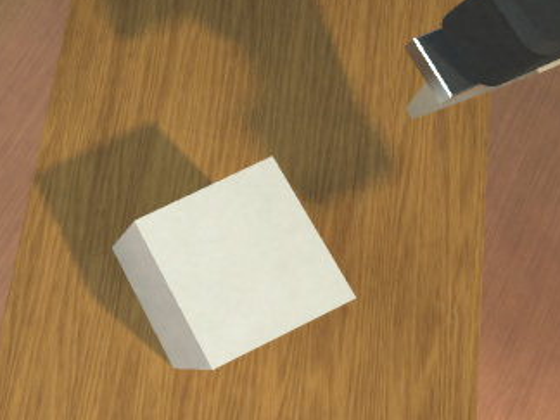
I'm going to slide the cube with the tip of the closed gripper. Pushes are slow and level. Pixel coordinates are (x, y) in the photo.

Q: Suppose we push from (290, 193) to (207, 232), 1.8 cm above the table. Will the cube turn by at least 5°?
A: Yes

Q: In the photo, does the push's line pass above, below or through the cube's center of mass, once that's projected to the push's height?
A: Above it

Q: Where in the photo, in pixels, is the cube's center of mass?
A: (219, 269)
